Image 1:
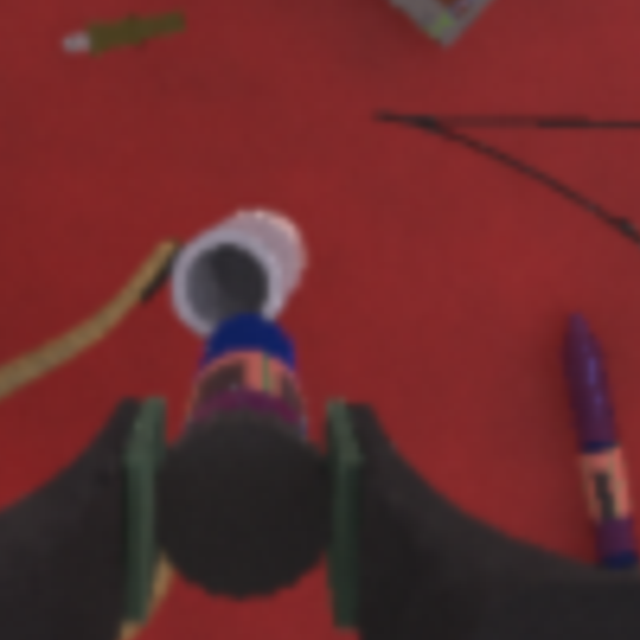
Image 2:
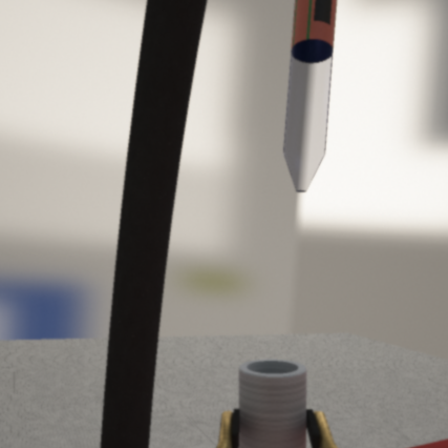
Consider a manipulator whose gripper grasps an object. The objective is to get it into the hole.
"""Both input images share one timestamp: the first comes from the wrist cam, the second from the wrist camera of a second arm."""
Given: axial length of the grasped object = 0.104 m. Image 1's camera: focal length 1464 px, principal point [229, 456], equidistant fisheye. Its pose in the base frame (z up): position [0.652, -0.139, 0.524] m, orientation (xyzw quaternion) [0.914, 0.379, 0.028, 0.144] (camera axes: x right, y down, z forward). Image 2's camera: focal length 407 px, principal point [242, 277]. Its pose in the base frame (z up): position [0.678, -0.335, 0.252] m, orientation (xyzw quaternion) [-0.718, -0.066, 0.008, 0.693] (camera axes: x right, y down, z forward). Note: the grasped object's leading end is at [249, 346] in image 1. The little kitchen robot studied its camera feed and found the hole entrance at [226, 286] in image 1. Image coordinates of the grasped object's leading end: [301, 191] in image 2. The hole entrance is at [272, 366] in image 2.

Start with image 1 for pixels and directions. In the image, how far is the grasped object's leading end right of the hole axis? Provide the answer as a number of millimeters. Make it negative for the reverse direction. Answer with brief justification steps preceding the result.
Tip at [249, 346], hole at [226, 286]
Gap along the axis ≈ 63.0 mm
Pushed straight in, it lands at [280, 300]
Its miss has a component of 54.1 px right
Scale that way ≈ 4.66 px/mm
Offset = 54.1 / 4.66 = 11.6 mm
Final answer: 11.6
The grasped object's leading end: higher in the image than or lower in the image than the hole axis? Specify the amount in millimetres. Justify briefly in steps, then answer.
Tip at [249, 346], hole at [226, 286]
Gap along the axis ≈ 63.0 mm
Pushed straight in, it lands at [280, 300]
Its miss has a component of 13.1 px down in the image
Scale that way ≈ 4.64 px/mm
Offset = 13.1 / 4.64 = 2.8 mm
Final answer: Lower, 2.8 mm
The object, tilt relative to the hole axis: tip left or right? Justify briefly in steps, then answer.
Tip at [249, 346]
50 mm back along its center line: [246, 405]
If it were straight, that would be at [210, 403]
The difference has a component of 36.3 px right
At about 7.21 px/mm, that's 36.3 / 7.21 = 5.0 mm
Its back end leans asin(5.0 / 50) = 6° that way, so its tip points left
Final answer: Left
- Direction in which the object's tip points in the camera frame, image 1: [0.02, -0.24, 0.97]
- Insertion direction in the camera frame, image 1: [0.12, -0.23, 0.97]
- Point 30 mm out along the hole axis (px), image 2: [272, 282]
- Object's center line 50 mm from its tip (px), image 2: [311, 55]
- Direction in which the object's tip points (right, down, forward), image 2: [-0.08, 1.00, -0.02]
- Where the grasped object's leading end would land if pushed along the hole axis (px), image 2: [300, 363]
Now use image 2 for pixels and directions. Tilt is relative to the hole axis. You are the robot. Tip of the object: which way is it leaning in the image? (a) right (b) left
b
